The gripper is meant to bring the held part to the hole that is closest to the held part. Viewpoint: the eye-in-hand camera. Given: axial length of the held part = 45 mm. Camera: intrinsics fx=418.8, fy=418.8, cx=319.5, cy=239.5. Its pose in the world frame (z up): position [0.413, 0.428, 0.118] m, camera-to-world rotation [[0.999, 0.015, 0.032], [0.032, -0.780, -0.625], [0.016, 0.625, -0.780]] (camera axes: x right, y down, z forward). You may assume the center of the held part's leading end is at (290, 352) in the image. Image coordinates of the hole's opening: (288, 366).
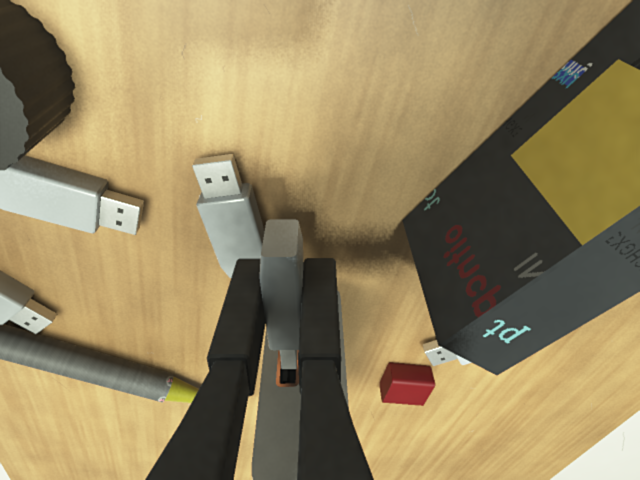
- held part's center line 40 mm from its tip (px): (281, 252)
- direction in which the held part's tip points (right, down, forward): [0.01, 0.78, 0.63]
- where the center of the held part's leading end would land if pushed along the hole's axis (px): (291, 368)
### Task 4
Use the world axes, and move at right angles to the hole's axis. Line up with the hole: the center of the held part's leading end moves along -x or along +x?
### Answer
-x
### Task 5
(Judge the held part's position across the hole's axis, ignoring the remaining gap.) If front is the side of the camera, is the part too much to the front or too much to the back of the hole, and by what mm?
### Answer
Too much to the front, 0.8 mm.
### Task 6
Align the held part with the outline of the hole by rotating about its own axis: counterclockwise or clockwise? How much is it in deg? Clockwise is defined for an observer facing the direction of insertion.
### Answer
counterclockwise, 1°
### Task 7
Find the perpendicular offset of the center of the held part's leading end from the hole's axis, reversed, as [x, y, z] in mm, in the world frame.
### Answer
[-1.1, 0.0, -0.7]
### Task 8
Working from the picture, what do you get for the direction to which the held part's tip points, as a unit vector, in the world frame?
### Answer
[0.04, -1.00, 0.00]
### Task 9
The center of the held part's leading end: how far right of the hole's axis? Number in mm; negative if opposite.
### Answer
1.0
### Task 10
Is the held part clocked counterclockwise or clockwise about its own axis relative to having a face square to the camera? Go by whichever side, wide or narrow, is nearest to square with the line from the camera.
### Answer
clockwise
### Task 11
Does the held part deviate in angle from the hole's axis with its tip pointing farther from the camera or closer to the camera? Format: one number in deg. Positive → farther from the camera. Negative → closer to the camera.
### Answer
0
